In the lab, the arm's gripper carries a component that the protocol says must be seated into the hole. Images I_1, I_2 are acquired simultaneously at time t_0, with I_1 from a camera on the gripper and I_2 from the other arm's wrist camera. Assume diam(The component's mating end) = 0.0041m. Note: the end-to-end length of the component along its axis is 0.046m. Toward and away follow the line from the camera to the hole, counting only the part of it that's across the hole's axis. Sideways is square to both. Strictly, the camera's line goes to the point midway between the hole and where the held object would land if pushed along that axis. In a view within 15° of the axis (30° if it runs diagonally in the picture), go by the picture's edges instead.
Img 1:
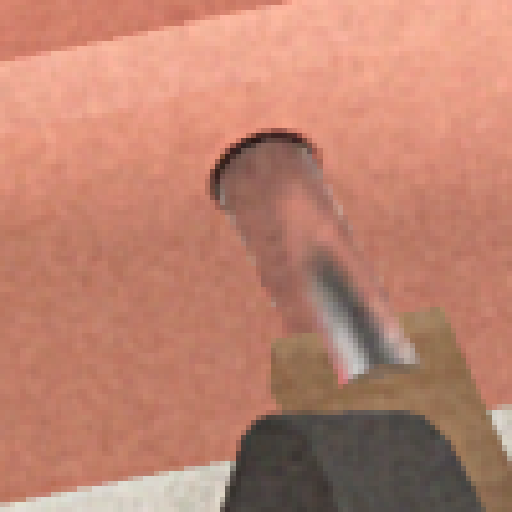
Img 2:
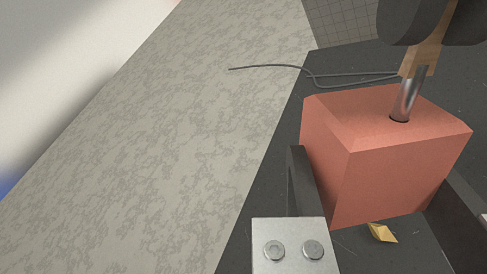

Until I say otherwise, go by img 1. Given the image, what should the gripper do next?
It's lined up and straight, so push it straight in.
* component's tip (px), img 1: [265, 176]
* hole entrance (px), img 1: [264, 174]
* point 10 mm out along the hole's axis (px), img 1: [343, 330]
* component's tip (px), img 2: [399, 117]
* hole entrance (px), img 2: [399, 117]
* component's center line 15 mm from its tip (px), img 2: [421, 56]
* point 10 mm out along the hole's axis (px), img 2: [413, 79]
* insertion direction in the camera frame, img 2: [0.04, 0.81, 0.59]
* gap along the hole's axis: 0.2 mm
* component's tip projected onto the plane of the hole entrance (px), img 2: [399, 117]
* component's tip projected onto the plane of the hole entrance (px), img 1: [264, 174]
